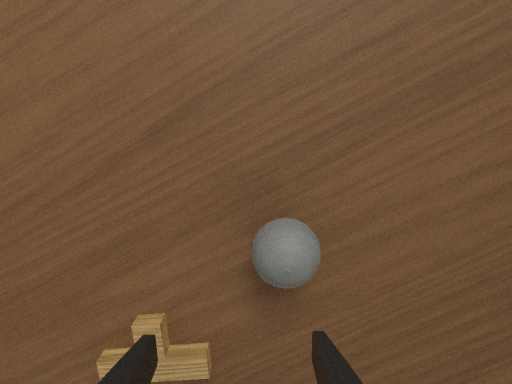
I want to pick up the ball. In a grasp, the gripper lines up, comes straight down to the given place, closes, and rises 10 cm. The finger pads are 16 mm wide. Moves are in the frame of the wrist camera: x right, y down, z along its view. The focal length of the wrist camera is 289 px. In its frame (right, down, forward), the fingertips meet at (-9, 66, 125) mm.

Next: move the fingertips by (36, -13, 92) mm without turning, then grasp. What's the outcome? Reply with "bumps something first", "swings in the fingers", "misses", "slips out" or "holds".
holds
